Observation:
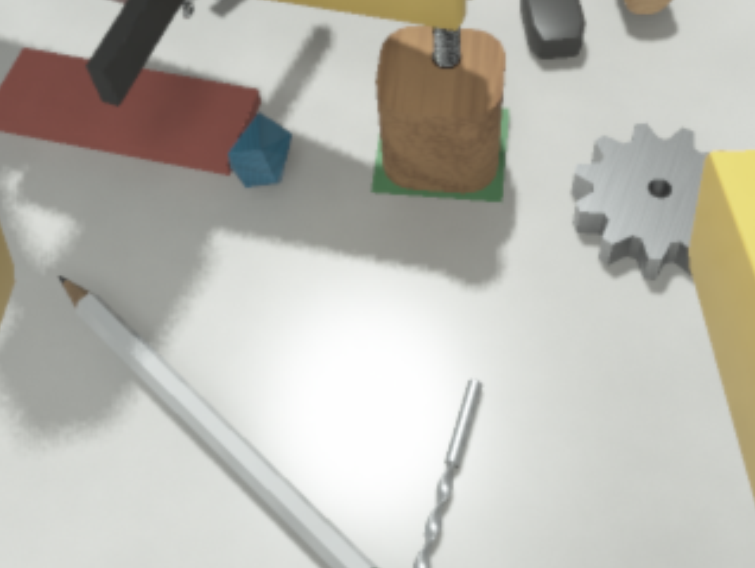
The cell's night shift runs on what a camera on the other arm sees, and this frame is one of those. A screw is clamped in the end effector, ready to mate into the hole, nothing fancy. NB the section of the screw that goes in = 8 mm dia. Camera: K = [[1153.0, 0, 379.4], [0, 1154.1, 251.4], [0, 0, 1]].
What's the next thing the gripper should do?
It's lined up and straight, so push it straight in.
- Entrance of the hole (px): (446, 57)
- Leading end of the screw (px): (446, 56)
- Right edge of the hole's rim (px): (461, 57)
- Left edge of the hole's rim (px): (431, 57)
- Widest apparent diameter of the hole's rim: 30 px
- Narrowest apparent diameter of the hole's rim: 24 px
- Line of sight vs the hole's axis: 38°
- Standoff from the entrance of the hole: 0.2 mm
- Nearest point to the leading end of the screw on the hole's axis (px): (446, 56)
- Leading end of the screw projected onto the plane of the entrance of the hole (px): (446, 57)
